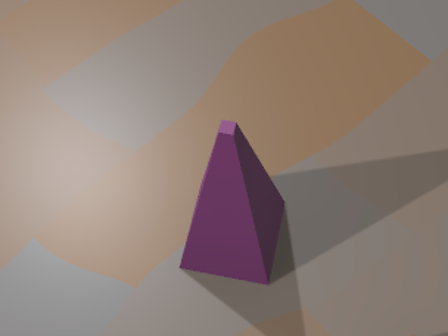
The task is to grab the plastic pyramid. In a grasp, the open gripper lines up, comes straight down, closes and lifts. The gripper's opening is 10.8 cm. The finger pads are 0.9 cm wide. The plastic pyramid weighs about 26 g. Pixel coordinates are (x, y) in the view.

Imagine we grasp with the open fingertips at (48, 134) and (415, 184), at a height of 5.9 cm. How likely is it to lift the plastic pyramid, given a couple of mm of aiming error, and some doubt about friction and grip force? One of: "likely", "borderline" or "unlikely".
likely
